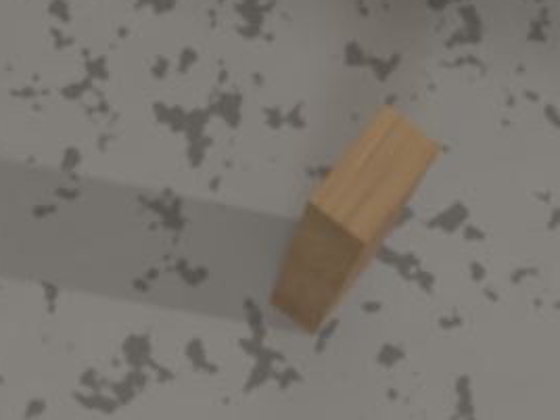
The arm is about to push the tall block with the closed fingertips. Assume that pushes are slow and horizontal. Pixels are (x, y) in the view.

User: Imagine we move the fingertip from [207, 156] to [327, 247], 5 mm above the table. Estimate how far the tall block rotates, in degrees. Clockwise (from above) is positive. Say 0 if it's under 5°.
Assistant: 39
